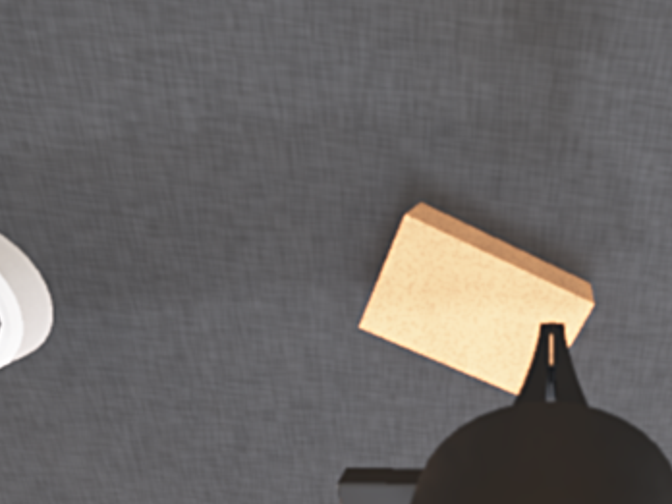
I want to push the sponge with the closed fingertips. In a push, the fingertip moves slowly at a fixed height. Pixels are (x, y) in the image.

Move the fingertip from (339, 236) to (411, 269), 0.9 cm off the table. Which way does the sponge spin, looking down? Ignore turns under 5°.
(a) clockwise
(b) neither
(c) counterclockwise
b
